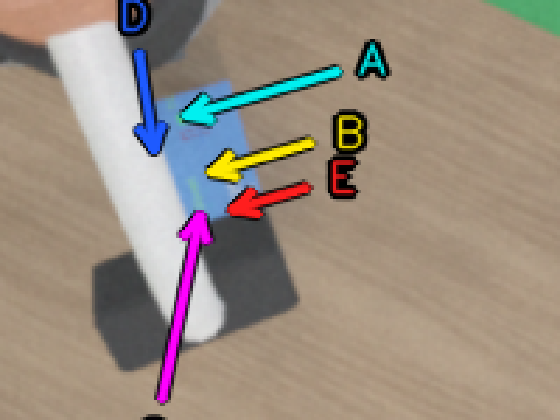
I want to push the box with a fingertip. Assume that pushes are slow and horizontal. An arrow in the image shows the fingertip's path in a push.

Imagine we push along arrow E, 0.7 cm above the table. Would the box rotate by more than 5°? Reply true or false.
true
